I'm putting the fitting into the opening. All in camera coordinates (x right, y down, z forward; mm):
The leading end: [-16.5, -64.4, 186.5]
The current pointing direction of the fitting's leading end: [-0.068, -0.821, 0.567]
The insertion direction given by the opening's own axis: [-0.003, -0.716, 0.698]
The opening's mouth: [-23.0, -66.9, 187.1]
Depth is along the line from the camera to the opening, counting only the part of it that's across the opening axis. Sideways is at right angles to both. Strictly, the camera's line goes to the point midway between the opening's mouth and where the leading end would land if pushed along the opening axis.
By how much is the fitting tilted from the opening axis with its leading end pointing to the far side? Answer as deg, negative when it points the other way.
-9
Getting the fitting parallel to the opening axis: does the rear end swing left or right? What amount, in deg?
left, 6°
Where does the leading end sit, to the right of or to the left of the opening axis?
right
